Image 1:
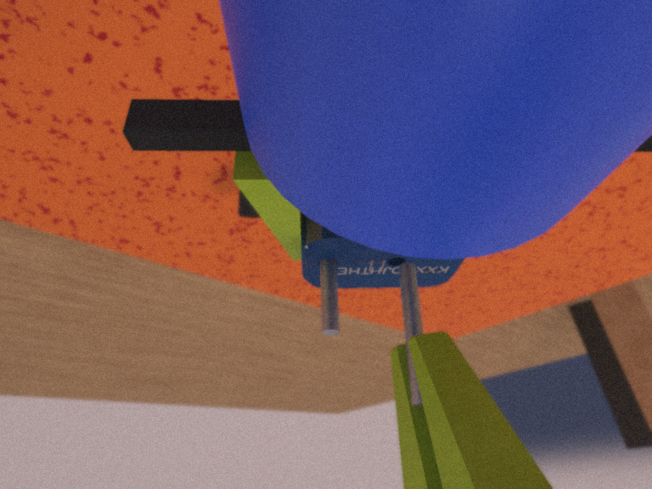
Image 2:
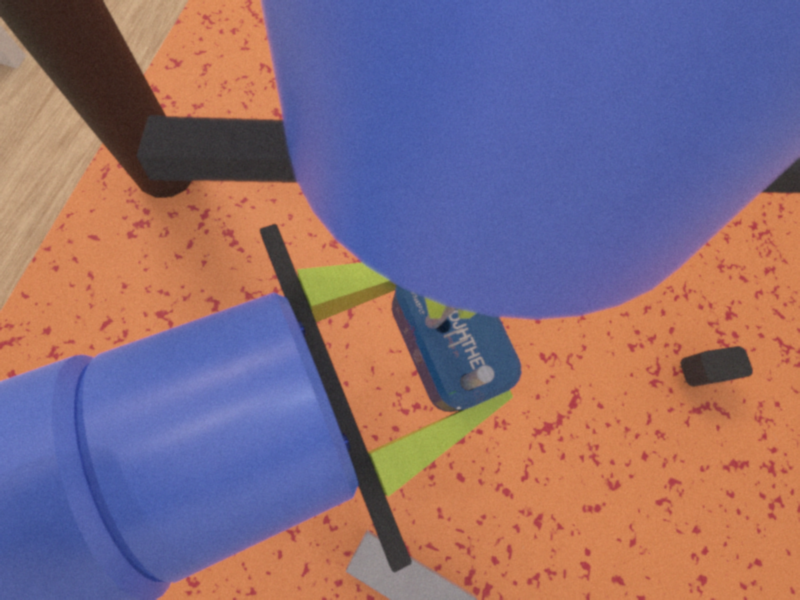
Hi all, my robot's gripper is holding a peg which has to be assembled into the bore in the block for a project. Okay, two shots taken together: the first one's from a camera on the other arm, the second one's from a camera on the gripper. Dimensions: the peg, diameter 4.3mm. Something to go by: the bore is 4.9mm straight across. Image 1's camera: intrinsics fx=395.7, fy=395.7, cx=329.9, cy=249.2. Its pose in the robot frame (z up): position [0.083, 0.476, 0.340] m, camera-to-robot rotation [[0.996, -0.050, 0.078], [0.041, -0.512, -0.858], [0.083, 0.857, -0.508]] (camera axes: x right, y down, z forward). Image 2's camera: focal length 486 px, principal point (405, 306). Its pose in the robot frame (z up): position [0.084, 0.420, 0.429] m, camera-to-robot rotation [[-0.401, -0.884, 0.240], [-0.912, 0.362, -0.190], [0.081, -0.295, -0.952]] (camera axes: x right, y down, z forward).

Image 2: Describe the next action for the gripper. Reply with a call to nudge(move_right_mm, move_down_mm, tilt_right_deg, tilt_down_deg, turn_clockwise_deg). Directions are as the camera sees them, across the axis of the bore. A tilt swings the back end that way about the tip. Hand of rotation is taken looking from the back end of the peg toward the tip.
nudge(3.6, 0.4, -2, -1, 0)

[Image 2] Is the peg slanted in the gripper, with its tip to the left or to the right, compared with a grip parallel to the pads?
left
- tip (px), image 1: (406, 266)
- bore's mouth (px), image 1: (396, 262)
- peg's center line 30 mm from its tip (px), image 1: (419, 387)
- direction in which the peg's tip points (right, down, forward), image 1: [0.00, -0.87, 0.49]
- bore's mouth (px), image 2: (442, 325)
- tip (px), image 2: (432, 321)
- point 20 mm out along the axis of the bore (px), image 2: (456, 308)
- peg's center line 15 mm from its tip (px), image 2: (443, 309)
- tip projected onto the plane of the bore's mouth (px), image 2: (430, 323)
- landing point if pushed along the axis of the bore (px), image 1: (405, 256)
